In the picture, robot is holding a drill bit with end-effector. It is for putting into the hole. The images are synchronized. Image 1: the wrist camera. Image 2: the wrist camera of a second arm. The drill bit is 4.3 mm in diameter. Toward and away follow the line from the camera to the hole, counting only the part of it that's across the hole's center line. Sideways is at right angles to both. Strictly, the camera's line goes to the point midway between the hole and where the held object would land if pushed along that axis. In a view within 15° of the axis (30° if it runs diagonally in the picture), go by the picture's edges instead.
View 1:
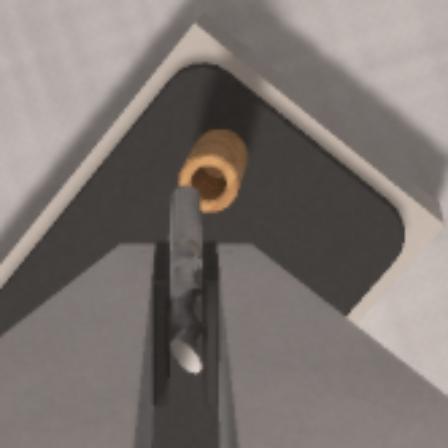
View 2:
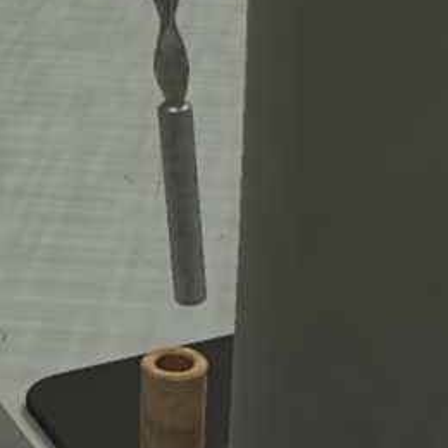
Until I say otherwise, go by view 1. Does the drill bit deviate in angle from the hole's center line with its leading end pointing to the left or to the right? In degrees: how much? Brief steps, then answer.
Leading end at (185, 199)
50 mm back along its center line: (185, 324)
If it were straight, that would be at (128, 318)
The difference has a component of 54.7 px to the right
At about 9.3 px/mm, that's 54.7 / 9.3 = 5.9 mm
Its back end leans asin(5.9 / 50) = 7° that way, so its leading end points to the left
Final answer: 7° left
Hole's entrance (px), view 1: (208, 183)
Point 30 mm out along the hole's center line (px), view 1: (183, 240)
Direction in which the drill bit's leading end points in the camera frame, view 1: [0.00, -0.17, 0.99]
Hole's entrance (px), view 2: (174, 361)
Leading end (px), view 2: (190, 300)
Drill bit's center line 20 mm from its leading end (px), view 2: (178, 154)
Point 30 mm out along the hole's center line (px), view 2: (180, 153)
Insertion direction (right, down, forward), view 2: [-0.03, 0.84, 0.54]
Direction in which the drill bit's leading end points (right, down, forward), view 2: [0.08, 0.87, 0.49]
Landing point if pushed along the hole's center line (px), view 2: (188, 365)
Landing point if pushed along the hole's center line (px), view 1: (193, 182)

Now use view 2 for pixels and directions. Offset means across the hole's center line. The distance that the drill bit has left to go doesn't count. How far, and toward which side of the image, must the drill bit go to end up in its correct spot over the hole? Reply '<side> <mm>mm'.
left 2.0mm

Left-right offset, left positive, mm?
-2.0 mm

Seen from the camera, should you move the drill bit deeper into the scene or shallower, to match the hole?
Deeper
